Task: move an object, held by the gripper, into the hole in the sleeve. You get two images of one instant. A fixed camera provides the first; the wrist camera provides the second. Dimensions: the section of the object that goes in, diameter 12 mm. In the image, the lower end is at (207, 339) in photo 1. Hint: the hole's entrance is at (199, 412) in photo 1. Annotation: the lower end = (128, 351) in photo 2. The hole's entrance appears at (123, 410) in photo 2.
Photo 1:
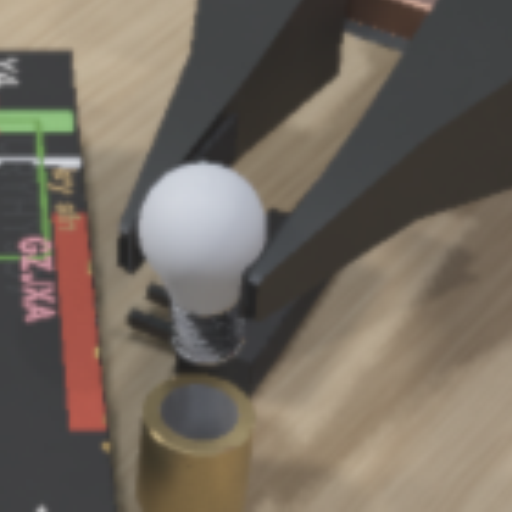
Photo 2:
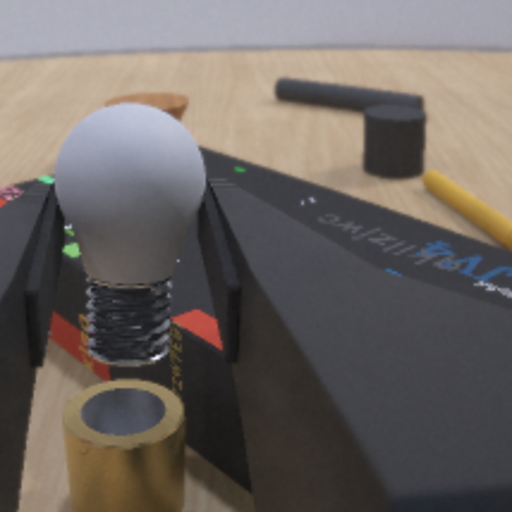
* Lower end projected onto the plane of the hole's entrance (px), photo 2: (132, 423)
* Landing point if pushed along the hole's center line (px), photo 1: (201, 396)

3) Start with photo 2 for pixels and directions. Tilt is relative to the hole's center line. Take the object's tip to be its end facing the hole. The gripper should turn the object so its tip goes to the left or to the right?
So the tip goes to the right.

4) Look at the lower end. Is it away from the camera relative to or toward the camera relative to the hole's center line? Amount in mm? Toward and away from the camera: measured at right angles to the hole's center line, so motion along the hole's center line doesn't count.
Toward, 3.5 mm
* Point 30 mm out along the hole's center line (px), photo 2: (111, 228)

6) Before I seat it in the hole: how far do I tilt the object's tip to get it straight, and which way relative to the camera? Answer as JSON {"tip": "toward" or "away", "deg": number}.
{"tip": "away", "deg": 8}
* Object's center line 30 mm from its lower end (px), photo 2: (129, 141)

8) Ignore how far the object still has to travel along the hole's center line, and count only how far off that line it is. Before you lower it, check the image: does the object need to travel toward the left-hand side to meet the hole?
Yes

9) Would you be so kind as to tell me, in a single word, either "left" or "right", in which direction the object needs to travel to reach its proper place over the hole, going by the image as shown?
left
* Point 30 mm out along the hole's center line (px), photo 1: (214, 269)
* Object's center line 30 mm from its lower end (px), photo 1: (201, 204)

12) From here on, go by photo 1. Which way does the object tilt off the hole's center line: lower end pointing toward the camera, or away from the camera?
Away

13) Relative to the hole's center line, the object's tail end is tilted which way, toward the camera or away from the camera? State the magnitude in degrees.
Toward, 6°
